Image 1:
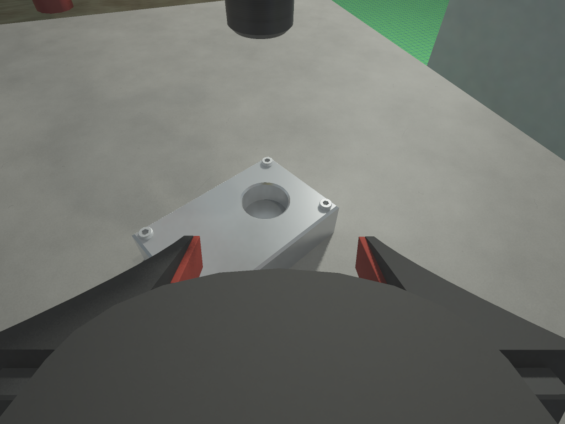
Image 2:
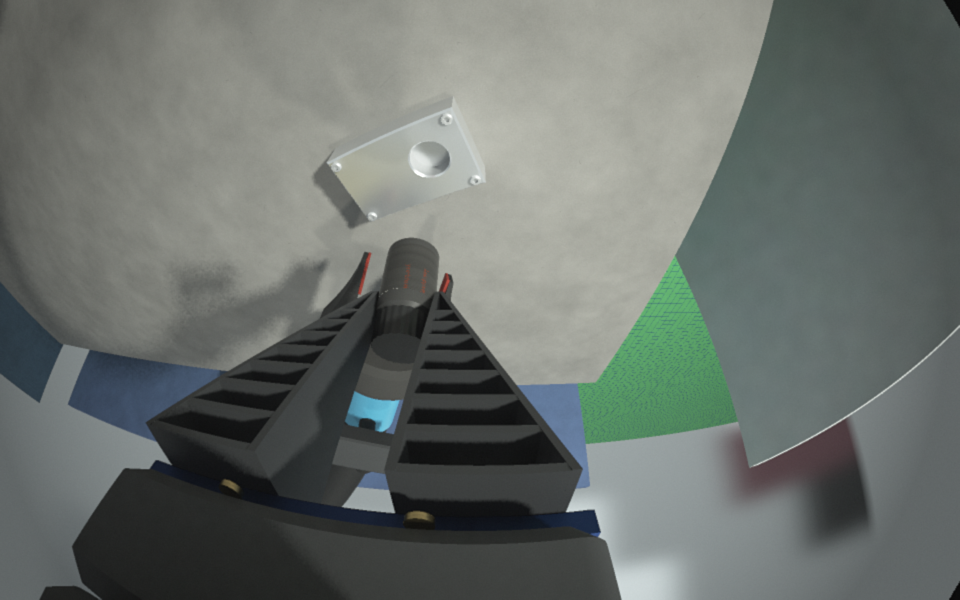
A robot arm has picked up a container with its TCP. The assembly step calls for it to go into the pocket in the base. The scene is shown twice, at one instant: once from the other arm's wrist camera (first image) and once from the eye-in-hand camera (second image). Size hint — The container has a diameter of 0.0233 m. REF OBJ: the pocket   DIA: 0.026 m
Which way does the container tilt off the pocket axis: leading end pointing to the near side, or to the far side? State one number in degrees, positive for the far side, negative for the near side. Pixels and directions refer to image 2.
0
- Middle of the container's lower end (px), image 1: [260, 28]
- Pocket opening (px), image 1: [265, 199]
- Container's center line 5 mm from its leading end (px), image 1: [260, 12]
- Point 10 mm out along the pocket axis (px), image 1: [264, 187]
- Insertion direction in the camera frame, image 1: [-0.02, 0.67, 0.75]
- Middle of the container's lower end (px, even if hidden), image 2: [414, 253]
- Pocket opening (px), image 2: [429, 159]
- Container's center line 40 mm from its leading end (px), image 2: [403, 327]
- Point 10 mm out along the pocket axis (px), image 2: [428, 167]
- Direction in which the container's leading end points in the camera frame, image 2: [0.01, -0.79, 0.61]
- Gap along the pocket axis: 89 mm
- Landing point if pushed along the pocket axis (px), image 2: [430, 158]
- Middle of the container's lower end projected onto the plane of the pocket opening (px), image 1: [265, 198]
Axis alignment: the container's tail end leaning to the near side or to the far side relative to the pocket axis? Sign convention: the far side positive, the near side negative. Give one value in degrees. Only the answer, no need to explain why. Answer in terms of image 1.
0
